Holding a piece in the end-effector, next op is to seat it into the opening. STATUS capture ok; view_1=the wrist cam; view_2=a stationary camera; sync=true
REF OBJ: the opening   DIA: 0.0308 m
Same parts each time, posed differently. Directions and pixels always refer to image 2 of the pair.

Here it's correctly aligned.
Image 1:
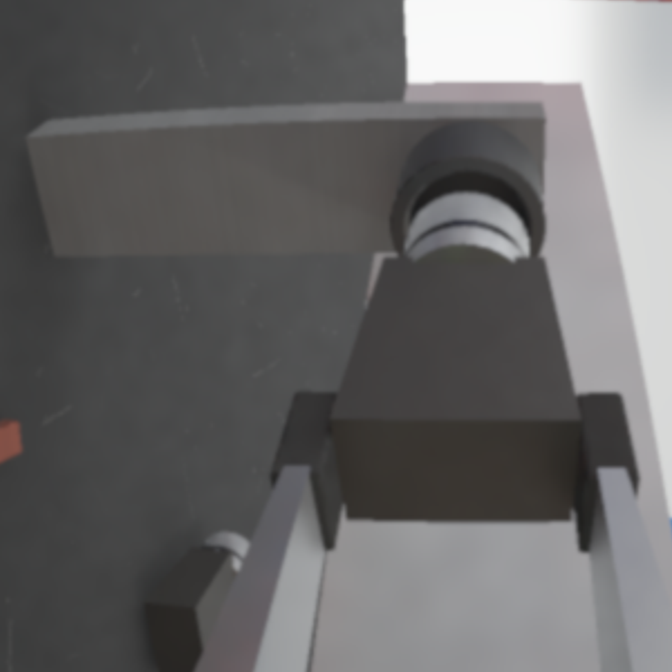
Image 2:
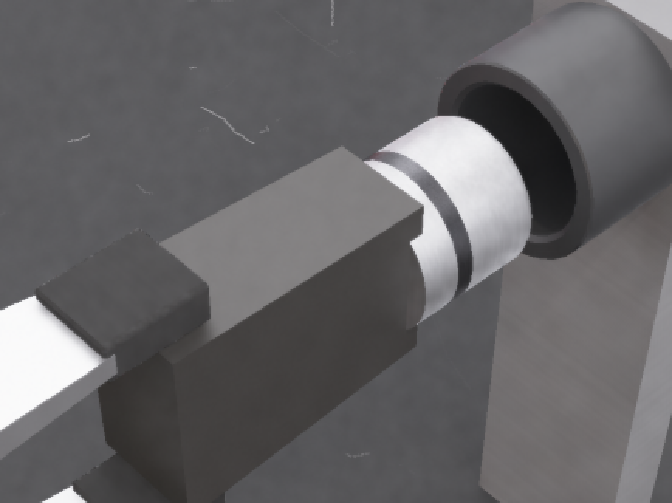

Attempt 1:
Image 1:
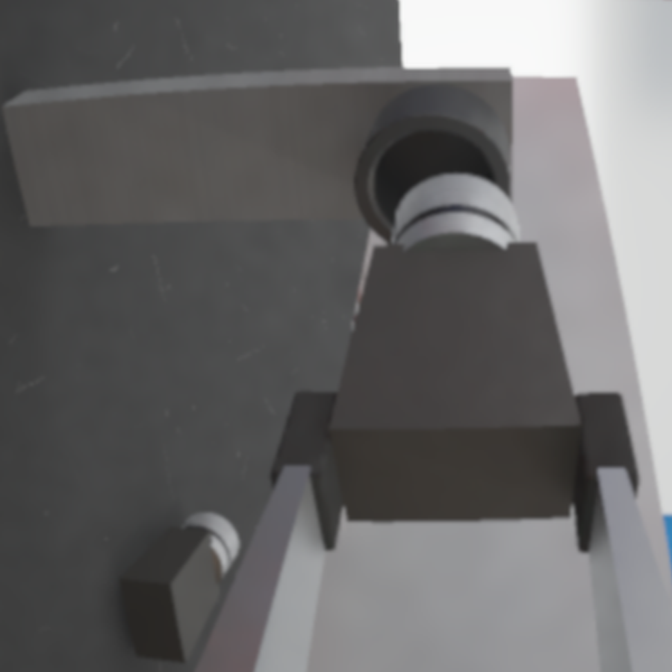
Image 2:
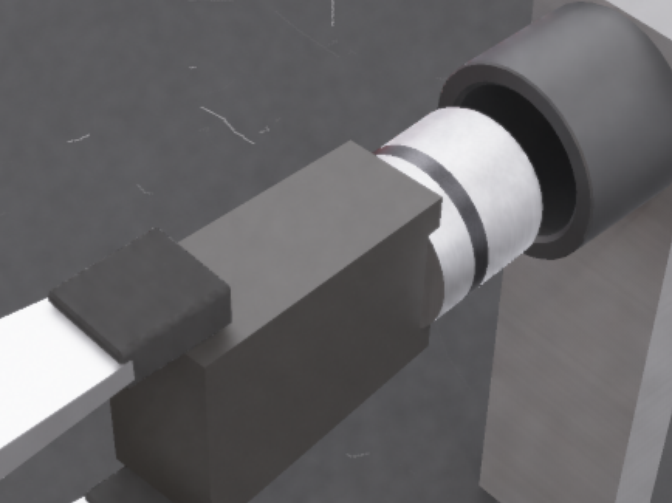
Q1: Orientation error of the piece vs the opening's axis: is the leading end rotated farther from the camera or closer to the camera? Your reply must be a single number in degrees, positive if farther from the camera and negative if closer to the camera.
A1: 4

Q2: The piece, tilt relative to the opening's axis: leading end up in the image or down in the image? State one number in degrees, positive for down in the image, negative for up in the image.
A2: -3

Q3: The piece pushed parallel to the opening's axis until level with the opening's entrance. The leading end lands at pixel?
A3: (530, 148)

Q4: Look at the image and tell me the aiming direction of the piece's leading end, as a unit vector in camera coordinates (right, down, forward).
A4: [0.68, -0.57, 0.46]

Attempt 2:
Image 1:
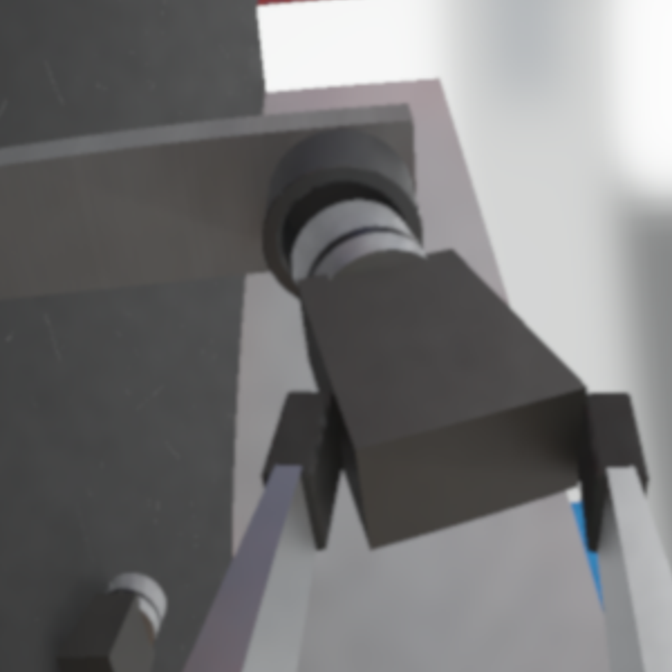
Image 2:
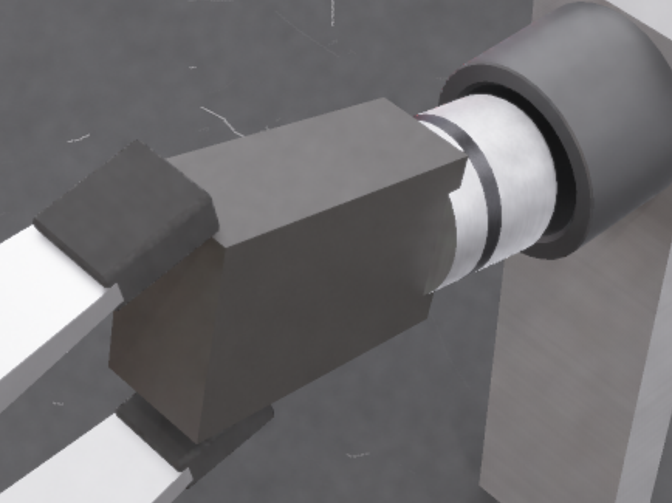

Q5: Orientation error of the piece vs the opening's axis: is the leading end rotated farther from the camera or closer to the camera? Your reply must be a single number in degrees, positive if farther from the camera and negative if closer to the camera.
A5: 10

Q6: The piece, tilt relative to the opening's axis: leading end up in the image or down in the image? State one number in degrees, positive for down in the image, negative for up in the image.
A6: 7

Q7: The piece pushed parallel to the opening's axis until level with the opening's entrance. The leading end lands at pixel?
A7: (516, 160)

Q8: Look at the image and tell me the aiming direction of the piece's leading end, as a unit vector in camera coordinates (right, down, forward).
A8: [0.72, -0.40, 0.57]

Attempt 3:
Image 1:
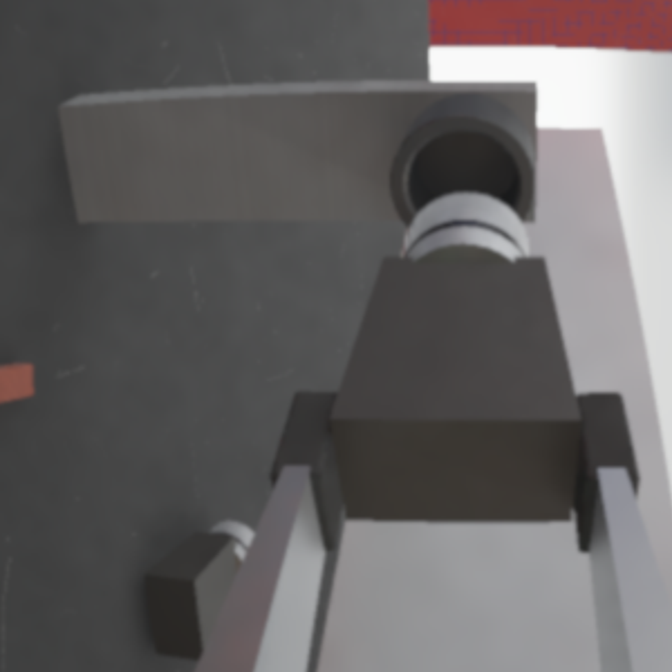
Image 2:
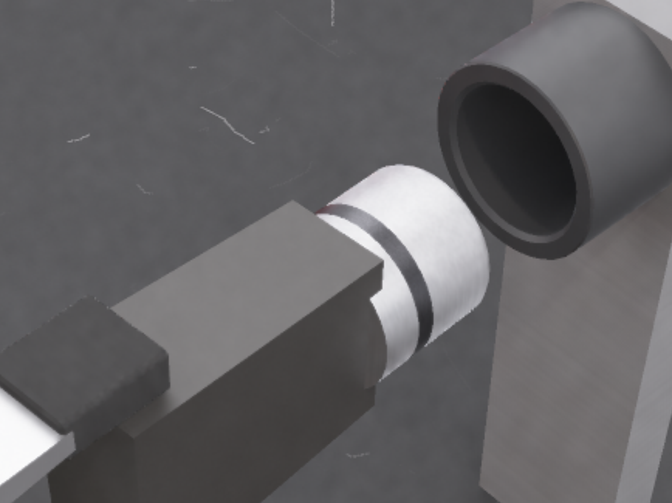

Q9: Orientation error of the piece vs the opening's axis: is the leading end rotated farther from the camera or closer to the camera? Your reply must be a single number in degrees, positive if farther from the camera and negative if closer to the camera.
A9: 4

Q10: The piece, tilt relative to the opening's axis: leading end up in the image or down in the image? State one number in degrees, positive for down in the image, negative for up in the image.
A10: -2

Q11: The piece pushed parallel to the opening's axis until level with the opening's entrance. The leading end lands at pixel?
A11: (536, 167)

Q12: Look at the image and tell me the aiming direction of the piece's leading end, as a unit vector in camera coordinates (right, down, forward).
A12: [0.69, -0.56, 0.46]

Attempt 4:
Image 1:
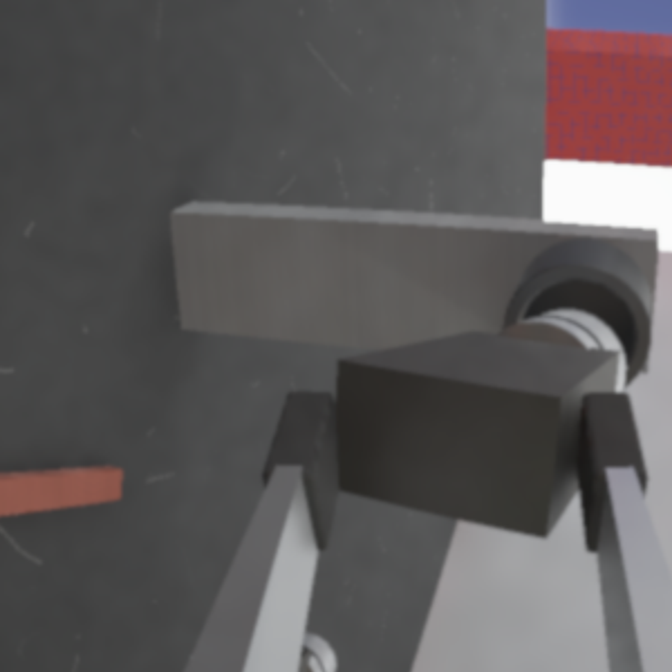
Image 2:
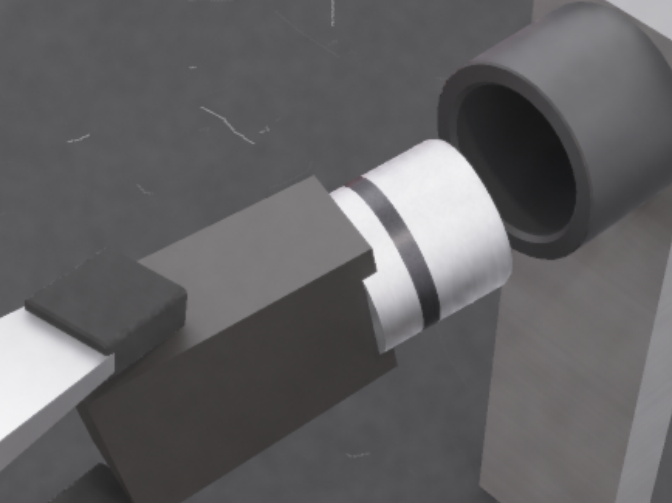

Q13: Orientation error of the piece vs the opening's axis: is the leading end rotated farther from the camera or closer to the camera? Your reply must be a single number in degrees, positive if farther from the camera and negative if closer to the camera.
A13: -17

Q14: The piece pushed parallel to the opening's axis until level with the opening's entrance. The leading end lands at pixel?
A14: (523, 175)

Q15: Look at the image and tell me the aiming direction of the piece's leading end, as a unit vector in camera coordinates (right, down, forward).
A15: [0.86, -0.50, 0.13]
